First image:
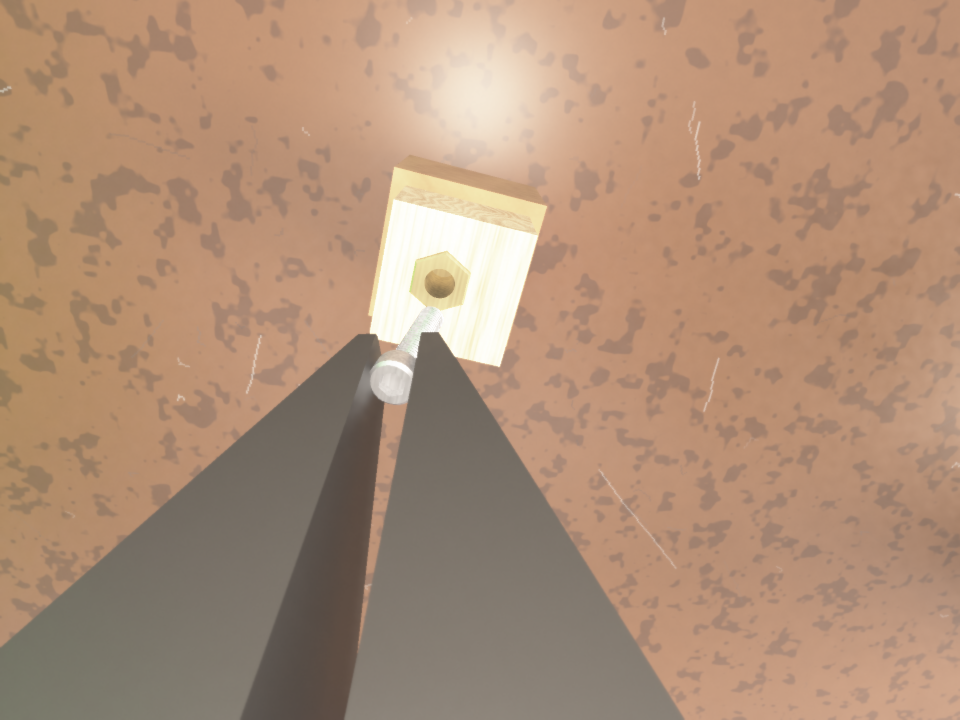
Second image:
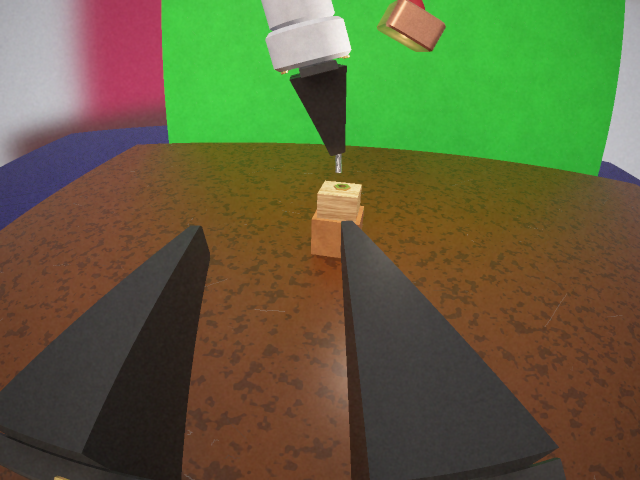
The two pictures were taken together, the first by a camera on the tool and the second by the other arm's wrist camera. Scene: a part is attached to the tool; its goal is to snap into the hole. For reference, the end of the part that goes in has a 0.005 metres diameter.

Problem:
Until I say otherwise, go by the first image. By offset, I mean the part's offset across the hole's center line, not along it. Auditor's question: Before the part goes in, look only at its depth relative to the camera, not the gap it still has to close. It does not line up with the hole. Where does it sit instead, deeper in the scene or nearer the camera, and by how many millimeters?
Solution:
Deeper in the scene, 3.5 mm
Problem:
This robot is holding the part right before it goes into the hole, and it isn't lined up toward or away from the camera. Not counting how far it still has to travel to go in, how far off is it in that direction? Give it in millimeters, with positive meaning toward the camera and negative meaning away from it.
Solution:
-3.5 mm
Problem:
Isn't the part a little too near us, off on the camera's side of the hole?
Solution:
No
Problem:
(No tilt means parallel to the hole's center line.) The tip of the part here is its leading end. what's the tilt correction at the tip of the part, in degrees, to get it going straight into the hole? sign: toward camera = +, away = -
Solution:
-4°
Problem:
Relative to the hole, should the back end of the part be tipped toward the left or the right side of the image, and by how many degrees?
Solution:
Toward the right side, 8 degrees
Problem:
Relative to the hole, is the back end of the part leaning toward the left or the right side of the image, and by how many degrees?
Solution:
Toward the left side, 8 degrees
